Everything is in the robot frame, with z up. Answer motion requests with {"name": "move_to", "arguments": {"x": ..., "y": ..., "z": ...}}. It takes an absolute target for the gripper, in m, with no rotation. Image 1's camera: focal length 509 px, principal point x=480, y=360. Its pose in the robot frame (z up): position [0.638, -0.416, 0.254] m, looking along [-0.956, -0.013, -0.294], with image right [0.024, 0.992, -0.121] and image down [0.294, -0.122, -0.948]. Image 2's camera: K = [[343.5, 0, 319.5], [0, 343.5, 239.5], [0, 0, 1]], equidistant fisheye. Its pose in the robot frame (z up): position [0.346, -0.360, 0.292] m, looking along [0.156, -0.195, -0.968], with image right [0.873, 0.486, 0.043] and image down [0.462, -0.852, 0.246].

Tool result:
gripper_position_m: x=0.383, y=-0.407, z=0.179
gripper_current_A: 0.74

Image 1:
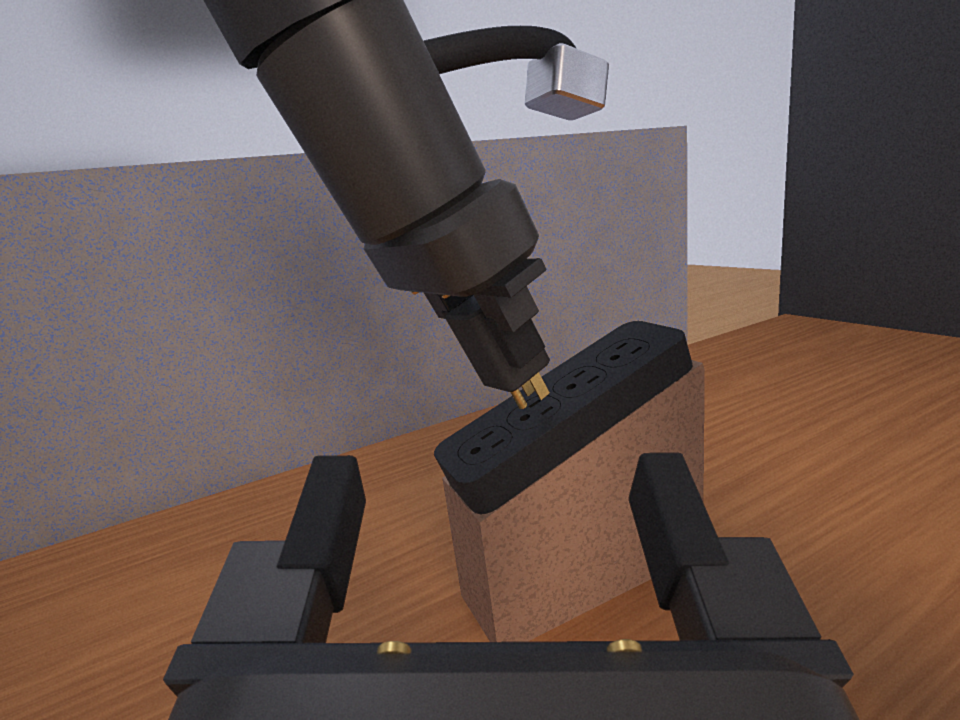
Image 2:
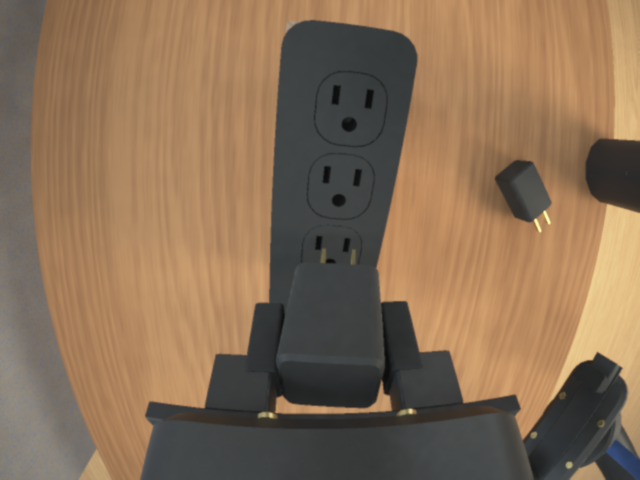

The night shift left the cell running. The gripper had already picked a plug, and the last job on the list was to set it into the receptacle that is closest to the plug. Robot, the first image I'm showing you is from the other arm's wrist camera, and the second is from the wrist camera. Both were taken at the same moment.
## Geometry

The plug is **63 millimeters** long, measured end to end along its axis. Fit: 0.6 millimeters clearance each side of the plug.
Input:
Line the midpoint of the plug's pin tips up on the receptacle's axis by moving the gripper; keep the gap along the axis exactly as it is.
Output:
{"name": "move_to", "arguments": {"x": 0.381, "y": -0.409, "z": 0.179}}
